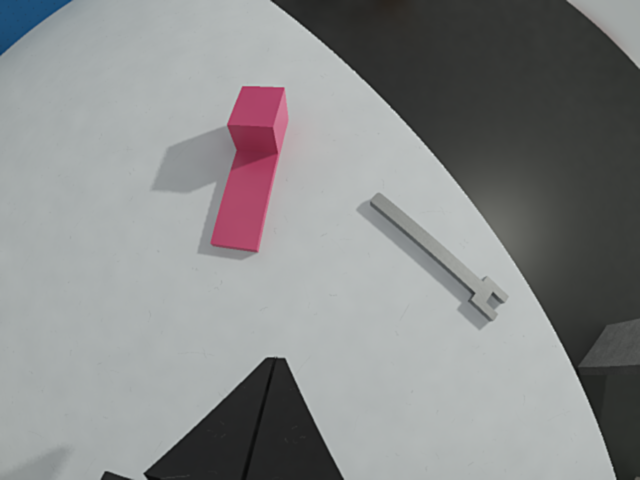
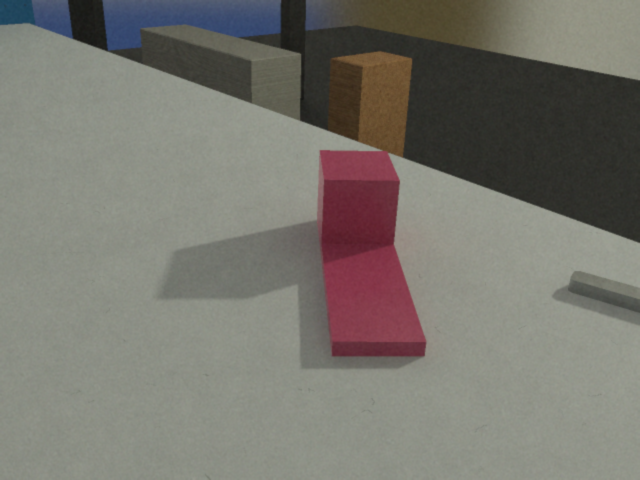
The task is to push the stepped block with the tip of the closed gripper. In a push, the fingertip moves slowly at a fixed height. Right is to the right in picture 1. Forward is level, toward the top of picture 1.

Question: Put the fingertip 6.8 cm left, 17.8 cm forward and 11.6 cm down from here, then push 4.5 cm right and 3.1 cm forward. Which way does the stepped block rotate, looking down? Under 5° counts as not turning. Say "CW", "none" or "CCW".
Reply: CCW
